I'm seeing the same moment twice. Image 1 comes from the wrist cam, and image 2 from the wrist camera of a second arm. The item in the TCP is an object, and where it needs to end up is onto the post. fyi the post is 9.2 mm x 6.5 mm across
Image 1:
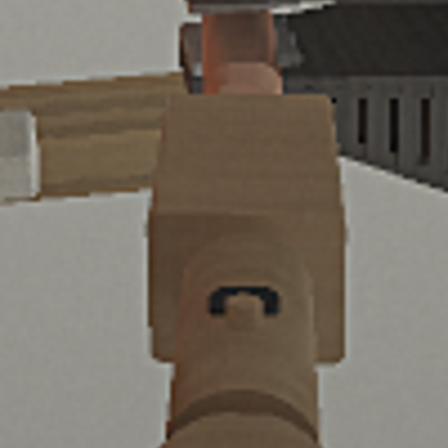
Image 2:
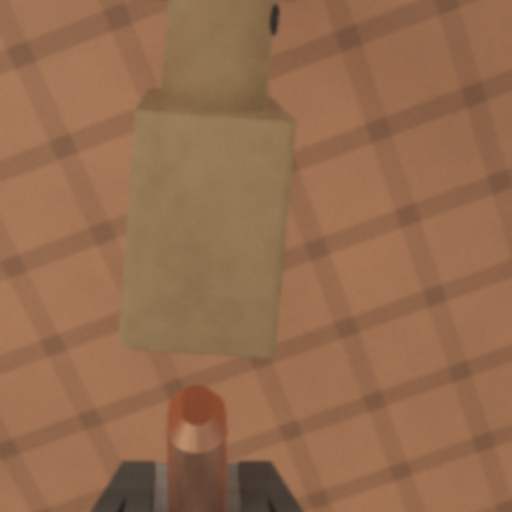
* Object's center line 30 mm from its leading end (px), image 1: (245, 352)
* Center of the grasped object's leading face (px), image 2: (197, 306)
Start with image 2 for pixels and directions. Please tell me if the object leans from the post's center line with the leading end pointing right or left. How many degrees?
Left, 4 deg
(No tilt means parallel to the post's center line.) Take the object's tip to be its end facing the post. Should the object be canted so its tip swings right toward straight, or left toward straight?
Right
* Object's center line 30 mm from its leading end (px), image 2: (219, 26)
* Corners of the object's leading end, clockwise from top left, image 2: (137, 265), (256, 274), (277, 361), (117, 349)
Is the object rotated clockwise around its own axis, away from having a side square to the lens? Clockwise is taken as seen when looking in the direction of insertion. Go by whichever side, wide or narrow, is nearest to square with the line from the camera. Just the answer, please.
No
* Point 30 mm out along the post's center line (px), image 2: (196, 138)
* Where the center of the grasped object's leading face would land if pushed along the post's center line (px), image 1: (244, 95)
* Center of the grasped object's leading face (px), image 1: (249, 156)
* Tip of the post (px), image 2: (196, 404)
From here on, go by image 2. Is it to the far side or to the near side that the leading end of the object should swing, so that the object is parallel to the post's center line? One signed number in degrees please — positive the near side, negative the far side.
-3
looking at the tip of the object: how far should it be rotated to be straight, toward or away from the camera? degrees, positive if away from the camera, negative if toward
+3°
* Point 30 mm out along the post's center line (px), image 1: (257, 277)
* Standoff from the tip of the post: 11.6 mm
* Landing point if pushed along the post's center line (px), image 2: (197, 405)
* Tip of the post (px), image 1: (243, 95)
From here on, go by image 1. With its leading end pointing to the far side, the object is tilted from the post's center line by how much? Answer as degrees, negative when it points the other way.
5
